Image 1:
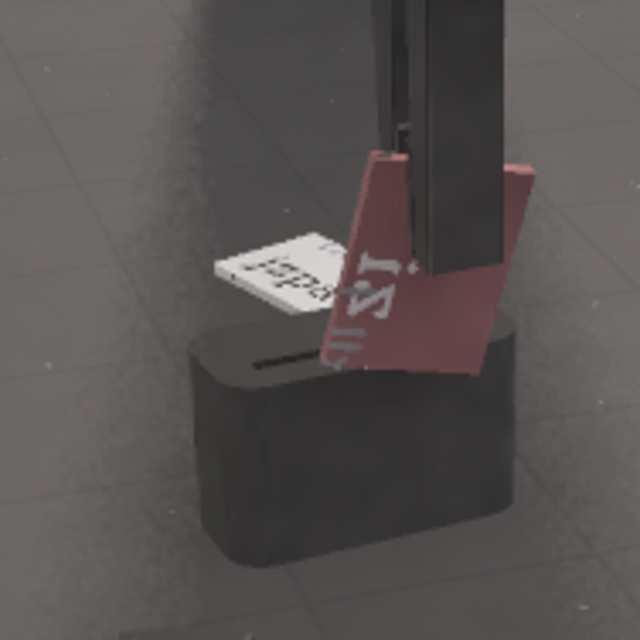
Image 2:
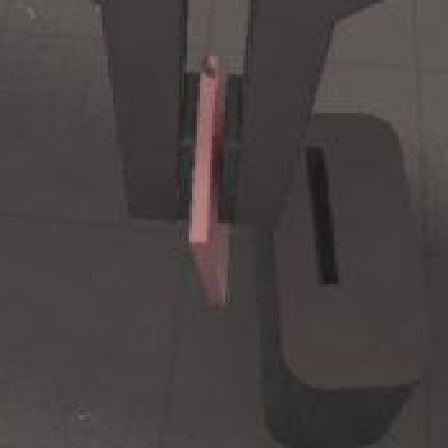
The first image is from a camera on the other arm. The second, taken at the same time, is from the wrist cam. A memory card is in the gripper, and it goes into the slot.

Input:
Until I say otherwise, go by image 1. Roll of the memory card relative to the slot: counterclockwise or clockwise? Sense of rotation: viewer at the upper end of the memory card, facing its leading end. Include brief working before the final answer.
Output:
Across its leading end, its midline runs from [321, 363] to [476, 371]
Matched to the slot, that would run from [323, 367] to [473, 368]
So it's rolled about 5° clockwise
So: clockwise
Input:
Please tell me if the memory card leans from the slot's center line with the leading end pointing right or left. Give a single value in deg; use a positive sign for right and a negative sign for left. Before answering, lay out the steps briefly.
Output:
Leading end at [399, 367]
10 mm back along its center line: [416, 305]
If it were straight, that would be at [398, 302]
The difference has a component of 17.5 px right
At about 7.12 px/mm, that's 17.5 / 7.12 = 2.5 mm
Its upper end leans asin(2.5 / 10) = 14° that way, so its leading end points left
So: -14
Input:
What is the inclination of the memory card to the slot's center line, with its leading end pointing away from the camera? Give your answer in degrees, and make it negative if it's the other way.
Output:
2
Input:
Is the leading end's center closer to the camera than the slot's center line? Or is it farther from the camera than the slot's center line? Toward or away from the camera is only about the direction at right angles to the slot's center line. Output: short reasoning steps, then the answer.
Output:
Image 1: leading end at [399, 367], slot at [332, 349]
Image 2: leading end at [222, 225], slot at [321, 212]
Let g be the gap along the axis, d the offset away from image 1's camera, and s the offset to the right in image 1
s ≈ 9.7 mm
In image 1 it looks -2.9 mm out along the axis: 0.91 g + 0.42 d - 0.01 s = -2.9
In image 2 it looks -13.8 mm across the axis (right is positive): 1.0 d - 0.09 s = -13.8
Solving: g = 2.9 mm, d = -12.9 mm
So: closer
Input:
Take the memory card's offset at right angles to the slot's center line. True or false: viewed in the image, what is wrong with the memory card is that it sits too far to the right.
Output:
True
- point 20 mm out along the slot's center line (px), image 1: [328, 221]
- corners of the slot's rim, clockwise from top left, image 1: [250, 361], [404, 330], [412, 337], [257, 368]
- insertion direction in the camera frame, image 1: [0.00, 0.87, 0.49]
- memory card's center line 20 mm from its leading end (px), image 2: [211, 179]
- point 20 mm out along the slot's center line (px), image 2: [341, 138]
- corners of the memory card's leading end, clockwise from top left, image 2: [219, 151], [232, 151], [225, 304], [210, 304]
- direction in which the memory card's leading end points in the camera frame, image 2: [0.11, 0.40, 0.91]
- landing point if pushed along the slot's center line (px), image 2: [221, 235]
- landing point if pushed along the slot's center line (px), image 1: [400, 386]
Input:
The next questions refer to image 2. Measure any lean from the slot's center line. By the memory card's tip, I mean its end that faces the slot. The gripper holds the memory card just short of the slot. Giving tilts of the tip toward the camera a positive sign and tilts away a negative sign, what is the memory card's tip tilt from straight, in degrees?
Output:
-14°
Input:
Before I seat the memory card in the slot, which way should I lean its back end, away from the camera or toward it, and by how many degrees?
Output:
Away from the camera, by 14 degrees.
